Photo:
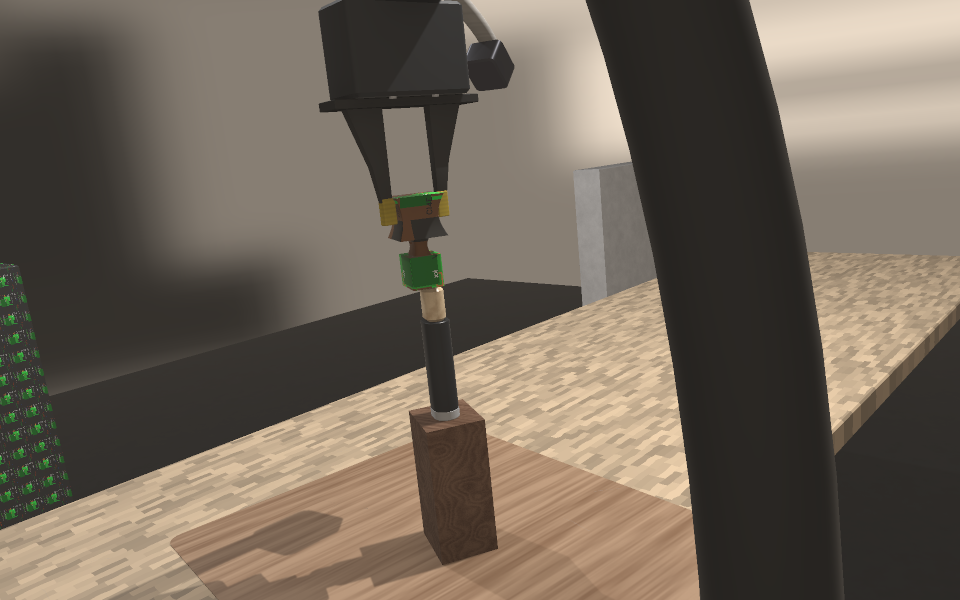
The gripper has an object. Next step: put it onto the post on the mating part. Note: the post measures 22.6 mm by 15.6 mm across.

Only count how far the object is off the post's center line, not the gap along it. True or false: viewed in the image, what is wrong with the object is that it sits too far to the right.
False
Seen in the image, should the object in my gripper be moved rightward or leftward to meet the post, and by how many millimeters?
Rightward, 5.5 mm
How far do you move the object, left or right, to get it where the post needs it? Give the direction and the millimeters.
5.5 mm right
